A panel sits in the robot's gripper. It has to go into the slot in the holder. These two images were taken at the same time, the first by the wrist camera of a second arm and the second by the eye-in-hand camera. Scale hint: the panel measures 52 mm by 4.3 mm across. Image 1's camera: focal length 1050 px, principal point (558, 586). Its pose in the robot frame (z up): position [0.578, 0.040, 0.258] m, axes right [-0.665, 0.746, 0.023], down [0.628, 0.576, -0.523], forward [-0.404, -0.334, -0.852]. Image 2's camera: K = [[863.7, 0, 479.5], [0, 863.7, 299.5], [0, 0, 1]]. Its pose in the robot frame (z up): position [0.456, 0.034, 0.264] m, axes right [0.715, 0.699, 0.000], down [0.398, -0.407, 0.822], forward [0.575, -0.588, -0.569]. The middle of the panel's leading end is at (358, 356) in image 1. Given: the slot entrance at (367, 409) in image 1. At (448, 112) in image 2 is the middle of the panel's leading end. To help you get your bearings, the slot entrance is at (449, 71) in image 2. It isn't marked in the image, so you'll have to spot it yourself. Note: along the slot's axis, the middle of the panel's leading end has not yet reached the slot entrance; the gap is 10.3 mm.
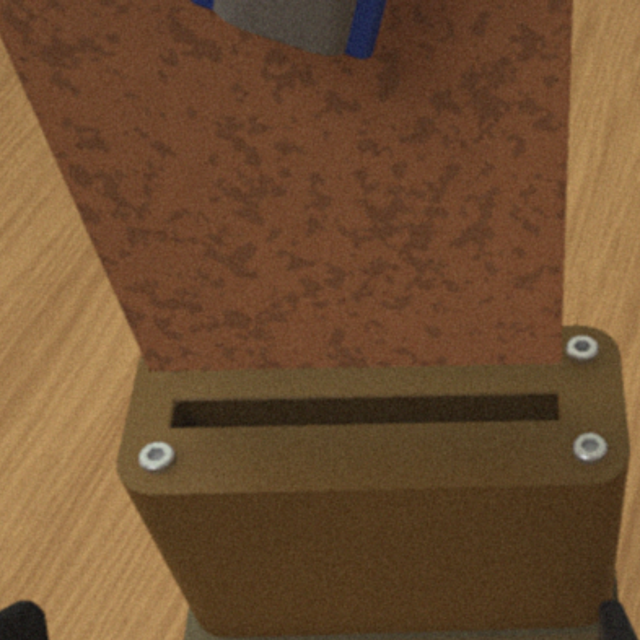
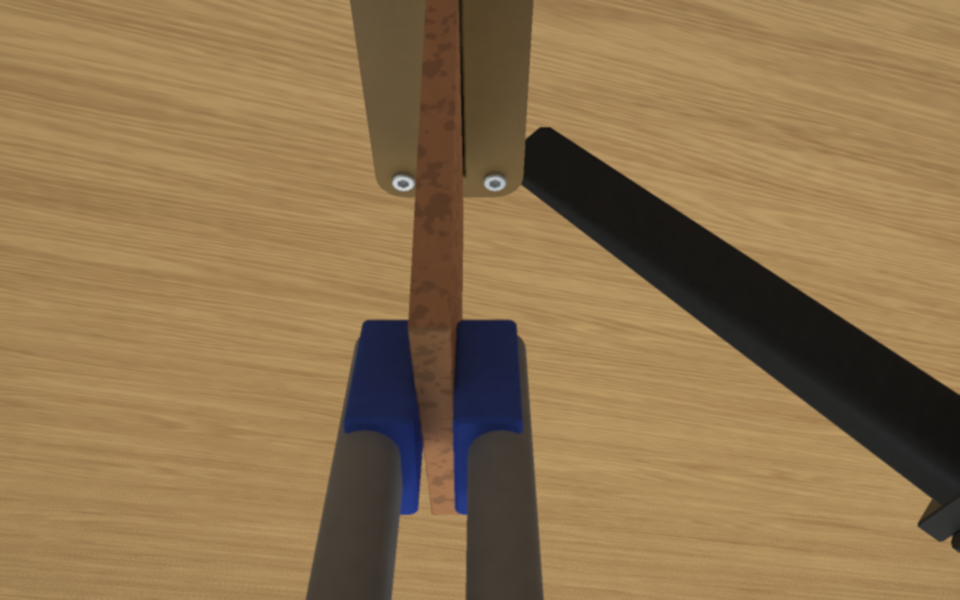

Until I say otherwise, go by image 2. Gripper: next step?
It's lined up and straight, so push it straight in.
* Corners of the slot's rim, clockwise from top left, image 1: (174, 399), (558, 392), (559, 418), (169, 426)
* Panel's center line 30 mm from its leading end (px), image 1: (317, 151)
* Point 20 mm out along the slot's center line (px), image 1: (345, 298)
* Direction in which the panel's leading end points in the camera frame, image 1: [-0.02, 0.52, 0.85]
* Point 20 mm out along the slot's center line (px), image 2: (446, 156)
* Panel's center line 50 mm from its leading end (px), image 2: (440, 379)
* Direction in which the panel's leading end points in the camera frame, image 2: [0.00, -0.82, 0.57]
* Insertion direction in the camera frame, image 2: [0.00, -0.82, 0.57]
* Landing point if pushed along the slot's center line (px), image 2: (449, 70)
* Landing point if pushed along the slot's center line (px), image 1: (368, 409)
